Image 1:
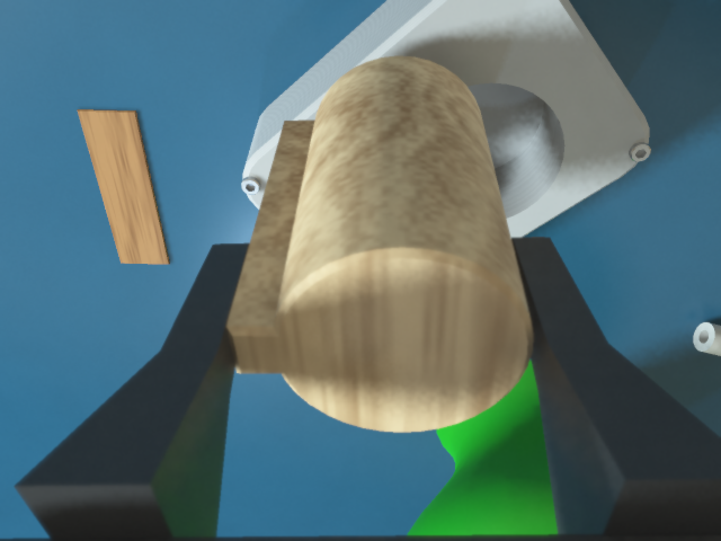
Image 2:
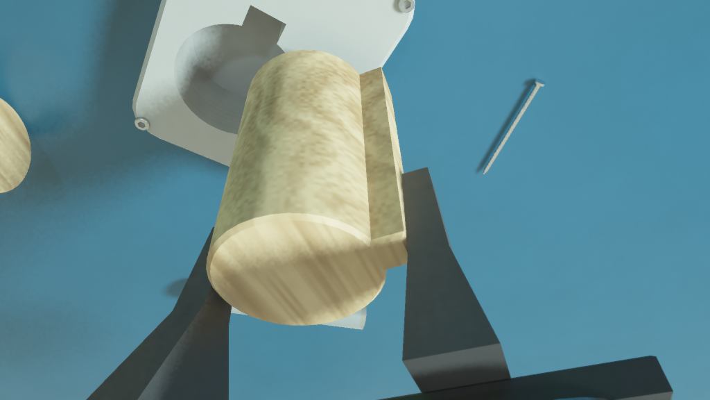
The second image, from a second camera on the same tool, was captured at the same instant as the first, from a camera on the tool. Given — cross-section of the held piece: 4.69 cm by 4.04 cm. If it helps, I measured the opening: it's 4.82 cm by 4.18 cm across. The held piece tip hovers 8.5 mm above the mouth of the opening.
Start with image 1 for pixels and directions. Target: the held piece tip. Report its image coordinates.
(397, 137)

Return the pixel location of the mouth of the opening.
(482, 159)

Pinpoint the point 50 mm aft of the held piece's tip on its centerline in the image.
(399, 268)

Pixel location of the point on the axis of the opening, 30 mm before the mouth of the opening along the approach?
(499, 227)

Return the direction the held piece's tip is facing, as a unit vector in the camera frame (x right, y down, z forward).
[0.04, -0.63, 0.77]

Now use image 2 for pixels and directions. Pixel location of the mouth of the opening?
(237, 84)

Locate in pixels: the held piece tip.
(309, 105)

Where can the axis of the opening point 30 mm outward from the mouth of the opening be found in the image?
(219, 136)

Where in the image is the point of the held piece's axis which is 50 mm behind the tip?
(302, 212)

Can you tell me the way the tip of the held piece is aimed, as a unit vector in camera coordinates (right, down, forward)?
[-0.03, -0.70, 0.71]

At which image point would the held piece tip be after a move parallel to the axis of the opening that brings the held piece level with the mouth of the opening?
(311, 92)

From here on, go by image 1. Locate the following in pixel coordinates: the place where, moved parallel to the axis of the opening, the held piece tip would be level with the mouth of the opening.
(396, 120)

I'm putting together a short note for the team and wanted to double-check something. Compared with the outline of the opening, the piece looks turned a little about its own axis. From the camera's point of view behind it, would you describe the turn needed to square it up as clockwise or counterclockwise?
Counterclockwise

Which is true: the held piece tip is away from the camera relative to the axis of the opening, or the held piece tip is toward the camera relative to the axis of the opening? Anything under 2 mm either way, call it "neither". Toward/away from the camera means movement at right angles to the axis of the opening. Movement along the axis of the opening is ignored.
toward

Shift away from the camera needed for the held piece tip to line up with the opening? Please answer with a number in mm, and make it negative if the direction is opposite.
+16

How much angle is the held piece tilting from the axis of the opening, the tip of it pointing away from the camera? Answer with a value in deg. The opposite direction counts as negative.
+1

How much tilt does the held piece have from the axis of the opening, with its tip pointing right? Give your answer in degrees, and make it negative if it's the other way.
+1
